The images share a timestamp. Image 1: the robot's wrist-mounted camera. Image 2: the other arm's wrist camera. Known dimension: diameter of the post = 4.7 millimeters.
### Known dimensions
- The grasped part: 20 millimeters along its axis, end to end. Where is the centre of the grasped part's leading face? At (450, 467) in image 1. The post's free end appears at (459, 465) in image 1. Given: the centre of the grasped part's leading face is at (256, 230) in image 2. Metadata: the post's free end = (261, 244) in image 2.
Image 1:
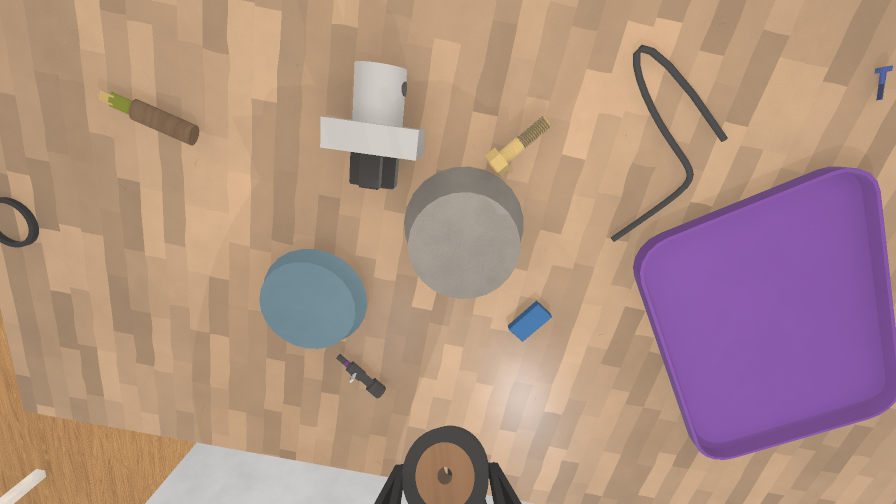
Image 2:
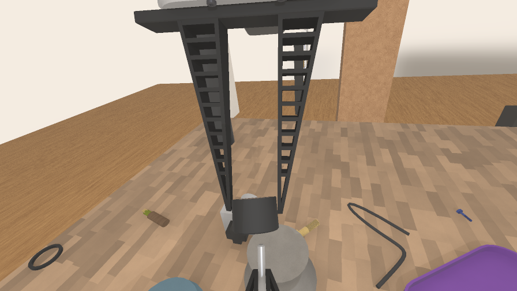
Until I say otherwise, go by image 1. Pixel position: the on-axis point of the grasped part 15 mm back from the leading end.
(446, 473)

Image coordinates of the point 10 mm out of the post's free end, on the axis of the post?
(458, 468)

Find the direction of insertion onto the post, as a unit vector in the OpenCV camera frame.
[0.06, 0.41, 0.91]

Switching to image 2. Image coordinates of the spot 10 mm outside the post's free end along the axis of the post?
(260, 227)

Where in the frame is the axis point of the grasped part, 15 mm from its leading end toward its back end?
(254, 206)

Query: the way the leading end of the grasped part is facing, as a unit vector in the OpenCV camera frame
[0.07, 0.97, -0.22]

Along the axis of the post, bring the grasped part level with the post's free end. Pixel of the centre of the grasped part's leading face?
(256, 244)

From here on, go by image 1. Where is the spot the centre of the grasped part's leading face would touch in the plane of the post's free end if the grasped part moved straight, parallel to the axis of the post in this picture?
(451, 464)

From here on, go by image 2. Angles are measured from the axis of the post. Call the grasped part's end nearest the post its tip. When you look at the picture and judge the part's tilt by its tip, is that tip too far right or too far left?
The tip is too far right.

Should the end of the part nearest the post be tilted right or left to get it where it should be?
left

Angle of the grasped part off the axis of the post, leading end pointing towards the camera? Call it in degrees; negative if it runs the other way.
0

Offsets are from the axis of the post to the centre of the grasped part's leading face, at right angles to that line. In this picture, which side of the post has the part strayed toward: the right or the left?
It has strayed toward the left.

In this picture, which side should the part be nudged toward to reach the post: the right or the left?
It should be nudged toward the right.
